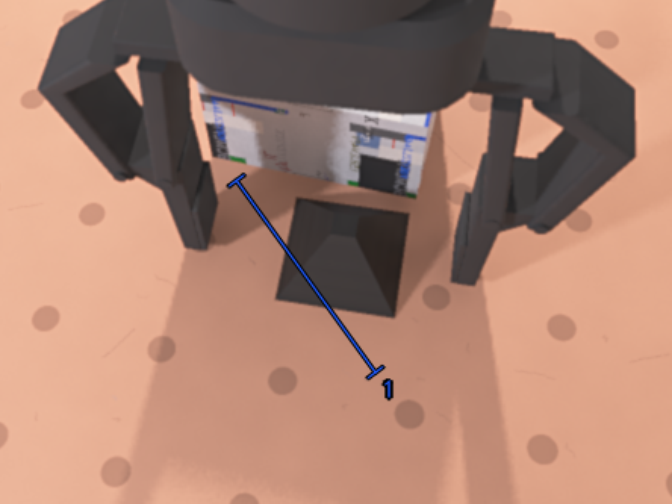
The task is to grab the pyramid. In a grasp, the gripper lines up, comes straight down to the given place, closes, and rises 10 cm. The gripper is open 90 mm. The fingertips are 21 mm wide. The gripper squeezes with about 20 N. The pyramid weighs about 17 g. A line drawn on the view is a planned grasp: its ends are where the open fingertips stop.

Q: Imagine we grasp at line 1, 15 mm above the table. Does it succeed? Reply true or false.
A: false
